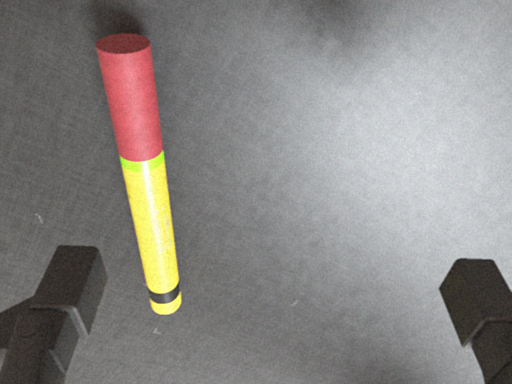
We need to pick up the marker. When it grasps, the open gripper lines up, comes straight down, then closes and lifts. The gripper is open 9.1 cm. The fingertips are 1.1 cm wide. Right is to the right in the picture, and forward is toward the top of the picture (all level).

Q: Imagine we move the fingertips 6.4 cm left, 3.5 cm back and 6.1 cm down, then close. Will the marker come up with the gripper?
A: Yes.

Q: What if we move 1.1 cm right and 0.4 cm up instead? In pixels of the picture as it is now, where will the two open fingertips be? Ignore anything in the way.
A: (144, 274) and (493, 284)

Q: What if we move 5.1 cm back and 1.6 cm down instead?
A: (150, 316) and (389, 323)

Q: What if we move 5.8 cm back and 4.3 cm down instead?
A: (165, 270) and (370, 276)

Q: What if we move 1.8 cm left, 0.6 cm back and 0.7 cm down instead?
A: (52, 257) and (368, 267)

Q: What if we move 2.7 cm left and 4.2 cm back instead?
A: (56, 343) and (328, 350)
